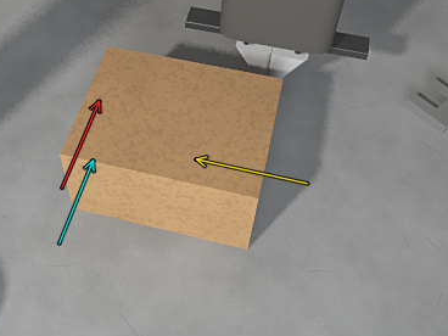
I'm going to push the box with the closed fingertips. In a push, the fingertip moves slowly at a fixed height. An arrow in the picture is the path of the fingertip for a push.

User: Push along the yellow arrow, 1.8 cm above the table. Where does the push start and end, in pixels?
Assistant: From (307, 183) to (196, 159)

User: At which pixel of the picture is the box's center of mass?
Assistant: (175, 144)

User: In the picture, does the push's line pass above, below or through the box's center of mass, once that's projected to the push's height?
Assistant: Through it

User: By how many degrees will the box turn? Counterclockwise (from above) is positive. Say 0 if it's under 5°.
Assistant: 0
